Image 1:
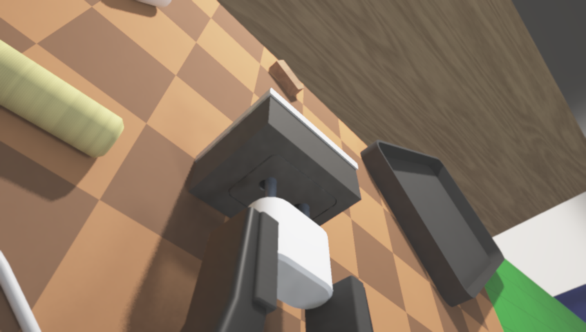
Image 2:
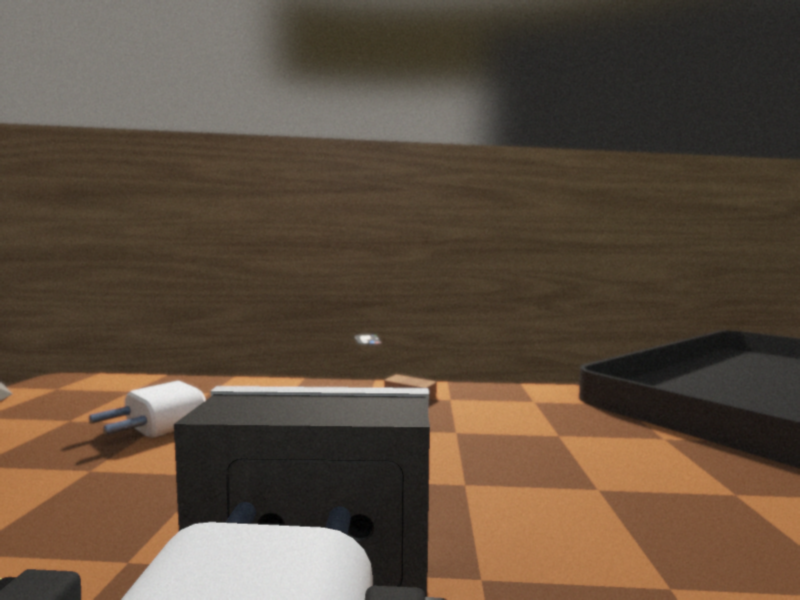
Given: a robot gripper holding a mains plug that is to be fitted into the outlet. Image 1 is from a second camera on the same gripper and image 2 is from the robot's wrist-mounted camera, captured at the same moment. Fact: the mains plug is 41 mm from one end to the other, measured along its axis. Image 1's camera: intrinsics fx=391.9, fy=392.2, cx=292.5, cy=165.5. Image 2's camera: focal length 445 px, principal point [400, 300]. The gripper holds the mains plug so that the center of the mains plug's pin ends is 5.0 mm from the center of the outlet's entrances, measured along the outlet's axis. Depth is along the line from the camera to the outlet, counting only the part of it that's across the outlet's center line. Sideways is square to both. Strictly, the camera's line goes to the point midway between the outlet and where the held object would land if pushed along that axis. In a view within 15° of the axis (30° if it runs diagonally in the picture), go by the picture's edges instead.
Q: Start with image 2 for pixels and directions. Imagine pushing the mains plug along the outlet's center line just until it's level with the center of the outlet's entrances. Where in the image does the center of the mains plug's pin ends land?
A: [299, 499]
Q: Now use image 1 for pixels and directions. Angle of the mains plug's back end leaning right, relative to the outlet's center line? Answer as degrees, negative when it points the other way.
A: 0.0
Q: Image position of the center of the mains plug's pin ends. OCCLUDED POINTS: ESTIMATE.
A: [287, 193]
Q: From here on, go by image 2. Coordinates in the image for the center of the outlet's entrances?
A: [315, 527]
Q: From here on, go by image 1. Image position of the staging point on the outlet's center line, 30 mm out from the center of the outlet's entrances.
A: [281, 256]
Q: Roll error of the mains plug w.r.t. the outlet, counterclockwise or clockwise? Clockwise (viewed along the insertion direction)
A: clockwise
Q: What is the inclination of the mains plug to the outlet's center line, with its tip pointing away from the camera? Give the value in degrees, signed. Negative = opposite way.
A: 0.0
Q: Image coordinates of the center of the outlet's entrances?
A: [282, 197]
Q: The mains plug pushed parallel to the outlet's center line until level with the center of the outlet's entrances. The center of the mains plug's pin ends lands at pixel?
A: [287, 185]
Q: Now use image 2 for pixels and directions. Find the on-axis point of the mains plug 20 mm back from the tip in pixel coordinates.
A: [261, 587]
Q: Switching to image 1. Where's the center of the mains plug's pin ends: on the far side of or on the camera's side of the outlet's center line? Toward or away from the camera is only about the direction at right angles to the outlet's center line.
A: camera's side
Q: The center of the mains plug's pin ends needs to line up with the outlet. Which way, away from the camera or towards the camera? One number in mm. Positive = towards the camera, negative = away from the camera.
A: -6.9
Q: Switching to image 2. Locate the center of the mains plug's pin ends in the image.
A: [293, 513]
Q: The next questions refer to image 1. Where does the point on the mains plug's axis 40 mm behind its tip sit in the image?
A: [287, 281]
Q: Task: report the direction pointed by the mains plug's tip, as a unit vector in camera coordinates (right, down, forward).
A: [-0.01, -0.64, 0.77]
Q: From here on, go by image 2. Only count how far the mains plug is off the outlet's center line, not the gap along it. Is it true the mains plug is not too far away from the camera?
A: Yes
